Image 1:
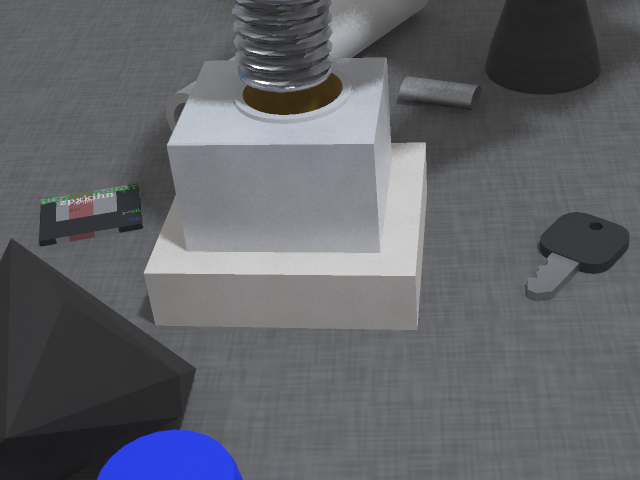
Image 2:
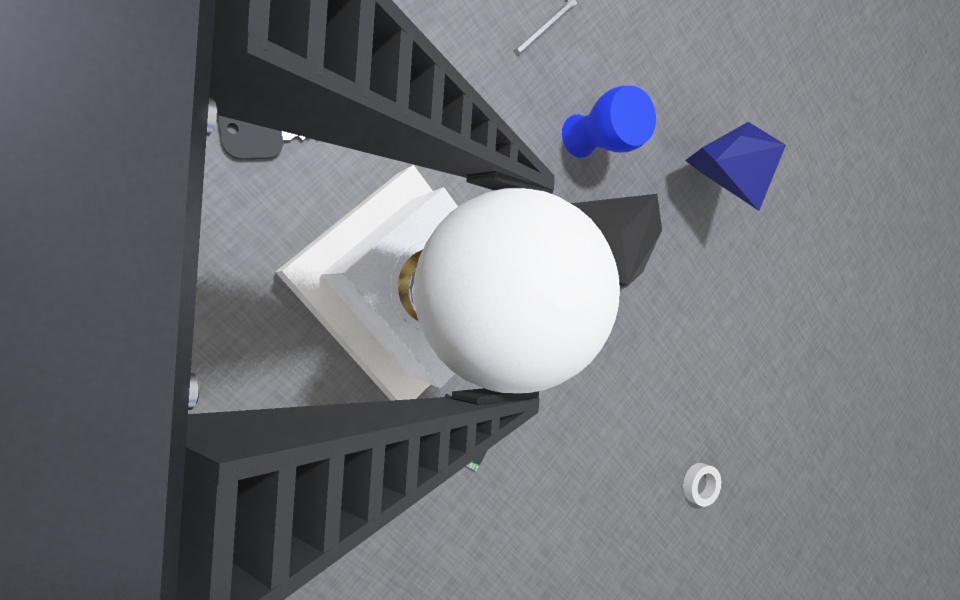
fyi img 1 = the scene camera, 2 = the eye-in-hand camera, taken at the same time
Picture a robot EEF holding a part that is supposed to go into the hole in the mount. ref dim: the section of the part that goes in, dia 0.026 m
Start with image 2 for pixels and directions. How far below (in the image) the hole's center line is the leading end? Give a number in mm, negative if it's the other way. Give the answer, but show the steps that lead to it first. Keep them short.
Leading end at (443, 290), hole at (435, 286)
Gap along the axis ≈ 5.0 mm
Pushed straight in, it lands at (438, 290)
Its miss has a component of 3.6 px toward the bottom of the picture
Scale that way ≈ 2.89 px/mm
Offset = 3.6 / 2.89 = 1.2 mm
Final answer: 1.2
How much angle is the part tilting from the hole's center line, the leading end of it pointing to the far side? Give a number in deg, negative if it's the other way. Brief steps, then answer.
If it were straight, the part would be seen about 23° from end-on
It's seen about 18° from end-on
Its rear end leans 23 - 18 = 5° to the near side, so its leading end points to the far side
Final answer: 5
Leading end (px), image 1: (284, 73)
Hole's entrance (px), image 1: (292, 89)
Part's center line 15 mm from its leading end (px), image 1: (282, 19)
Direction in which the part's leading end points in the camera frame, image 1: [0.02, 0.84, 0.55]
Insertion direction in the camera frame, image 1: [0.08, 0.81, 0.59]
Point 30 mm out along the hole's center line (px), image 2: (473, 286)
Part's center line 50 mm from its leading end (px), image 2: (504, 291)
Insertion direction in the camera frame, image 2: [-0.46, -0.03, 0.89]
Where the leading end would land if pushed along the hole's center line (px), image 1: (286, 90)
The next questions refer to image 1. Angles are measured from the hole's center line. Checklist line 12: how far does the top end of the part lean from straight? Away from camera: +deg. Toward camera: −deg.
3°
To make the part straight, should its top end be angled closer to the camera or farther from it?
It should be angled closer to the camera.
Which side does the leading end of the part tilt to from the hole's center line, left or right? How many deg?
Left, 4°
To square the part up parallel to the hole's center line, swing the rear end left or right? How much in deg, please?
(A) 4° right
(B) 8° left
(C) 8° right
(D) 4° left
D
